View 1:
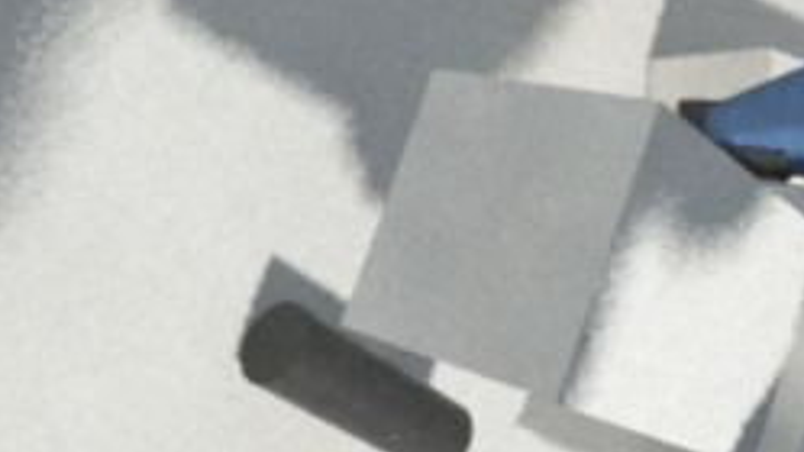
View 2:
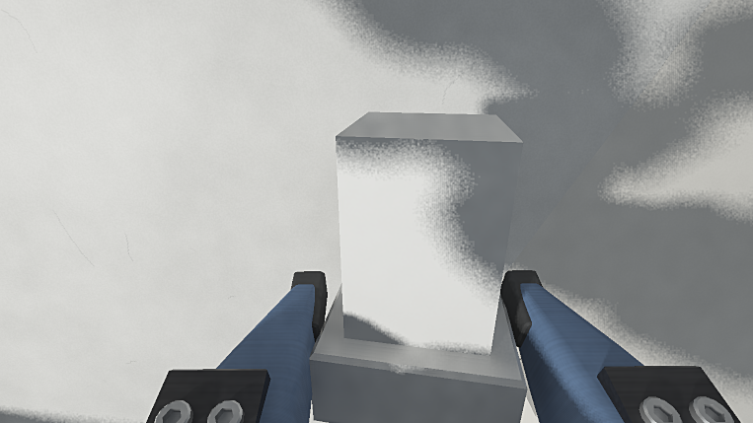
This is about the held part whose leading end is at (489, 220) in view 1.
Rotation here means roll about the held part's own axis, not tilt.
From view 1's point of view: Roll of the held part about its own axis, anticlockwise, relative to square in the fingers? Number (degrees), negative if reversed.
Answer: -10
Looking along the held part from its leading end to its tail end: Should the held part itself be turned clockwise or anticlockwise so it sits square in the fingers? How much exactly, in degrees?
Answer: anticlockwise, 10°
